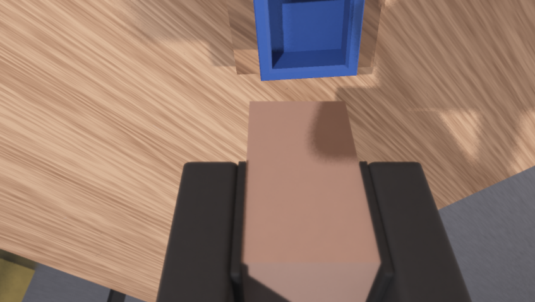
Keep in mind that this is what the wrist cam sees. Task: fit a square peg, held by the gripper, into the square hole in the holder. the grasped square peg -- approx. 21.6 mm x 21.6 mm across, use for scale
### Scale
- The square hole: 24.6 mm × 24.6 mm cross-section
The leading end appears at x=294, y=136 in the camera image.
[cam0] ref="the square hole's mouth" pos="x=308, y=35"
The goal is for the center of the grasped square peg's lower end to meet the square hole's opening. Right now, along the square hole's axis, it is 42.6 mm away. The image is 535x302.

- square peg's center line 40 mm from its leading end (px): x=306, y=292
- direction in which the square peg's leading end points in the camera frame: [0.00, -0.71, 0.71]

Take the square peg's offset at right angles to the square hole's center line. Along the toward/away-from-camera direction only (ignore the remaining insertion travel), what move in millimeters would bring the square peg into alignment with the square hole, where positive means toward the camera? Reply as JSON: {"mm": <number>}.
{"mm": 2.5}

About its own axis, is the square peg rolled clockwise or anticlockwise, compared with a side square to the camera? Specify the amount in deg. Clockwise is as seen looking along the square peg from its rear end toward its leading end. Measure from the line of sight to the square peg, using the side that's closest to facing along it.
clockwise, 6 degrees

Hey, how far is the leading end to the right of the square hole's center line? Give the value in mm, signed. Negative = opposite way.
-7.0

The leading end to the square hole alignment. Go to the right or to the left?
right

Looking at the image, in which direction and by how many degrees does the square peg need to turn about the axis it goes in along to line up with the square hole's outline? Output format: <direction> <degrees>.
counterclockwise 4

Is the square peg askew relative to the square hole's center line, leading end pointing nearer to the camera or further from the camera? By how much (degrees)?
0 degrees
